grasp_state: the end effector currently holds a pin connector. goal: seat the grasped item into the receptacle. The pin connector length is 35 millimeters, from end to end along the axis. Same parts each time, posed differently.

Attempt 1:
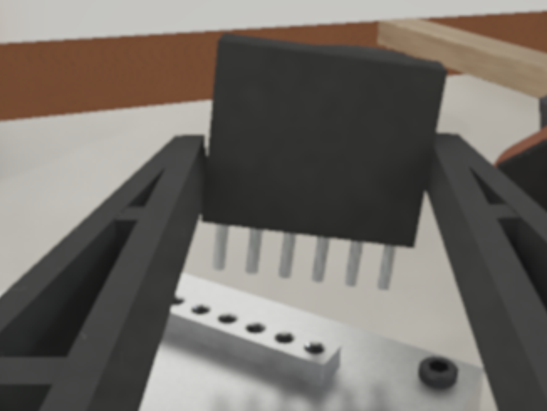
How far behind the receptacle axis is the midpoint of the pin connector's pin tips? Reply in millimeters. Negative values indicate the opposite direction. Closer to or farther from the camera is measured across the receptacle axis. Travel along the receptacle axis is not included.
2.1
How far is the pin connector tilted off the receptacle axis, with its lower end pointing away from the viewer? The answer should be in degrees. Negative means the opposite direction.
-3
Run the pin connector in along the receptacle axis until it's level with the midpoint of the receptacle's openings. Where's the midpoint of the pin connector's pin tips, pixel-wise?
[300, 316]

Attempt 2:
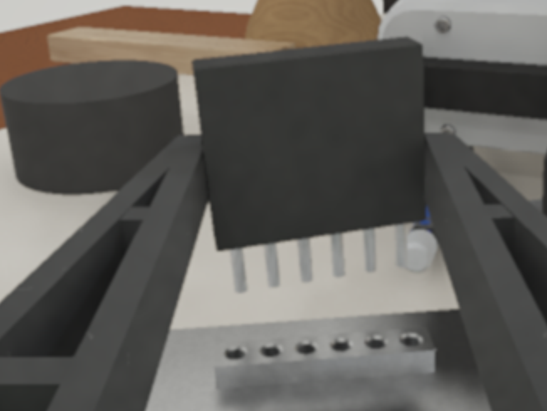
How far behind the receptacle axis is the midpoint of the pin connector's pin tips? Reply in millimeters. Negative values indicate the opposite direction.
9.8
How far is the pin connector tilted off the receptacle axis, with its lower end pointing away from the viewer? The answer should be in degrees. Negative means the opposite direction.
-1
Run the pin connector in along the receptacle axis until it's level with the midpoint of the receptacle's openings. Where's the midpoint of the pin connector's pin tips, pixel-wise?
[324, 310]

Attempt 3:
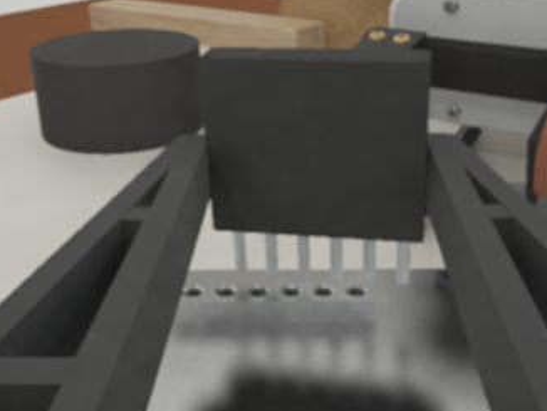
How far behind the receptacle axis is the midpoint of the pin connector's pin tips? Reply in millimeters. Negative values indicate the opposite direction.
0.3
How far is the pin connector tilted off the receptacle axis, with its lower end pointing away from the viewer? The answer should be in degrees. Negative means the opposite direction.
1
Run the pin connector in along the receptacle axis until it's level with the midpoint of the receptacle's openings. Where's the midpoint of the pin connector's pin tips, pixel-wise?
[320, 289]

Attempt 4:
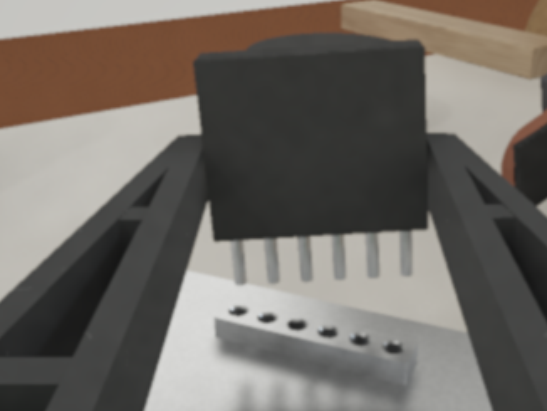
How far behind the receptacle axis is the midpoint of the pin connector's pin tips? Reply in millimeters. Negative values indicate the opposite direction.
3.7
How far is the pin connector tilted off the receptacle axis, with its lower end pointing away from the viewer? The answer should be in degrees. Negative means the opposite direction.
-4
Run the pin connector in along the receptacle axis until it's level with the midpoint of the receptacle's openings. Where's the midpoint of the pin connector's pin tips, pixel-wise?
[323, 314]

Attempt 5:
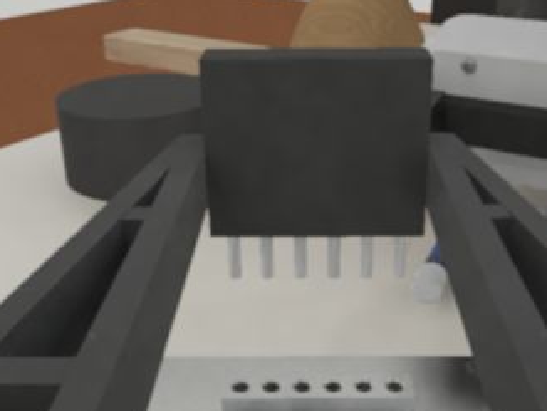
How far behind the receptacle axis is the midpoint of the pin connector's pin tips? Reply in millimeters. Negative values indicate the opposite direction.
0.0
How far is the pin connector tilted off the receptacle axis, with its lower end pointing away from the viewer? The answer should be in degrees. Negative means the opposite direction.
0
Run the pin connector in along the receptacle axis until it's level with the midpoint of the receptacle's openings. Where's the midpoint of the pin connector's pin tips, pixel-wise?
[317, 385]

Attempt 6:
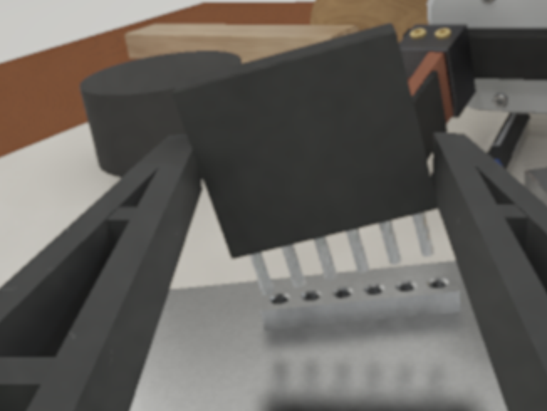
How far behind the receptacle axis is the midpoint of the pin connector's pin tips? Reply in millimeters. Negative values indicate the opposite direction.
-2.9
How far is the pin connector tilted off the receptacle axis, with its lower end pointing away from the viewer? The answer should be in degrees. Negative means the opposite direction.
-1
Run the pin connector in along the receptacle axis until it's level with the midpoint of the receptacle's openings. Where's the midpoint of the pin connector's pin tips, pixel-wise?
[350, 301]
